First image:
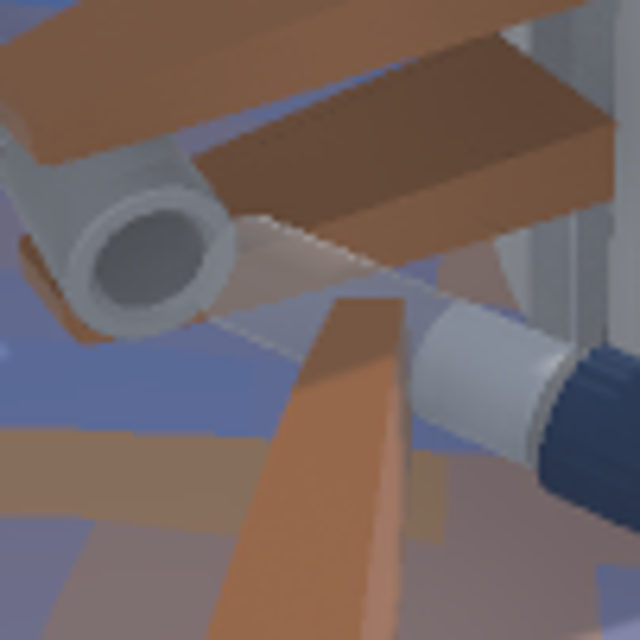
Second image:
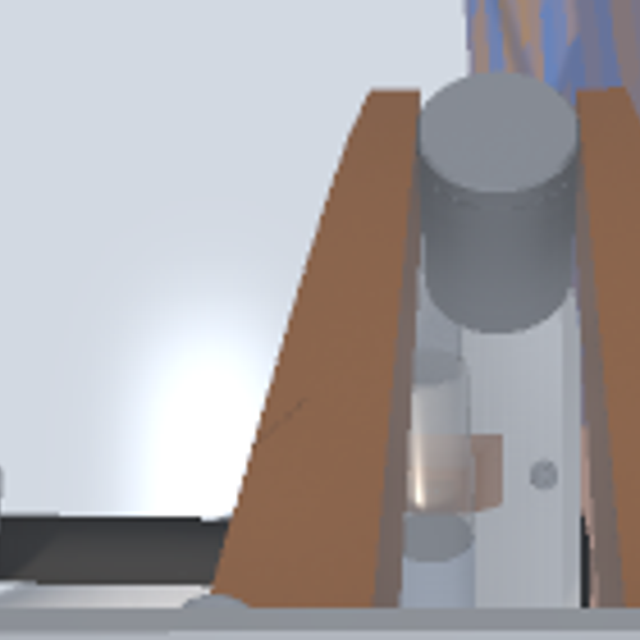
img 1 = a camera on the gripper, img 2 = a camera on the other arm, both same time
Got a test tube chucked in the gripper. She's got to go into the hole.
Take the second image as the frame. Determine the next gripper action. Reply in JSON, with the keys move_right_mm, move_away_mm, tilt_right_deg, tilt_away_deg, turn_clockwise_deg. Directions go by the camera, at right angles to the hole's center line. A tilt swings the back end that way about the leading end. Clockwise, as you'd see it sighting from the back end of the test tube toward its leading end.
{"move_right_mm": 8.6, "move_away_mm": 2.7, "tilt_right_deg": 0, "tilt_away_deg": 29, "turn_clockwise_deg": 0}
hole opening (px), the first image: (154, 266)
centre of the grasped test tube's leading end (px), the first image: (232, 266)
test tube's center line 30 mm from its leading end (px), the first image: (525, 394)
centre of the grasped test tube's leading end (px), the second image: (427, 367)
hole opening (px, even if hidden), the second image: (498, 273)
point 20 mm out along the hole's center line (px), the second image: (498, 374)
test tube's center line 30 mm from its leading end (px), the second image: (434, 595)
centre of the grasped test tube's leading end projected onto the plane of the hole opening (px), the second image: (422, 295)
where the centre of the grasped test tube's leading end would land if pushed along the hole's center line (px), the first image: (176, 184)
